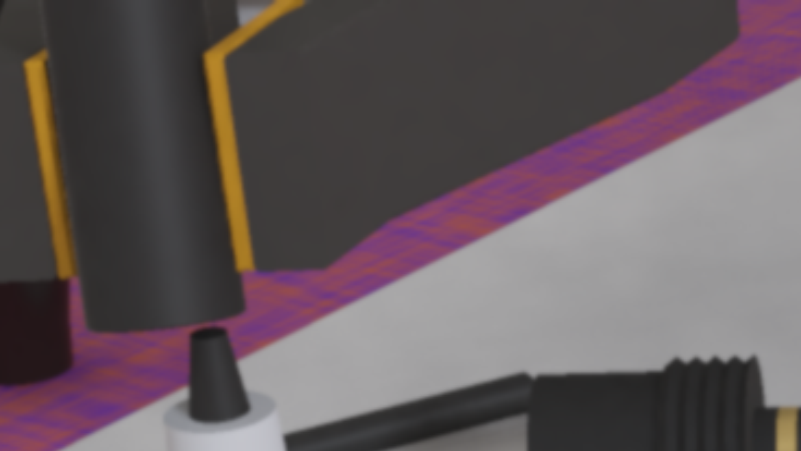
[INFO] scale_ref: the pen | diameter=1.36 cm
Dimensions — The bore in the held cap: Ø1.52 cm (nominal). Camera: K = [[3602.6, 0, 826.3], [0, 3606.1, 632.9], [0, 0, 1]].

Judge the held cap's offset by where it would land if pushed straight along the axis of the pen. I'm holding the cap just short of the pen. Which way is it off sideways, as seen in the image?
Left.
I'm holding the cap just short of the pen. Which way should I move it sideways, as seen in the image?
Right.
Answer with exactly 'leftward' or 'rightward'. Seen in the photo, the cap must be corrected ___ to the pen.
rightward
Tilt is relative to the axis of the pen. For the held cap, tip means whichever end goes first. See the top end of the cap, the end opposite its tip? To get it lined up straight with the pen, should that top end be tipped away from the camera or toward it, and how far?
Toward the camera, 14 degrees.
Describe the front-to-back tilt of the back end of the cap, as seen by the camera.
Leaning away from the camera
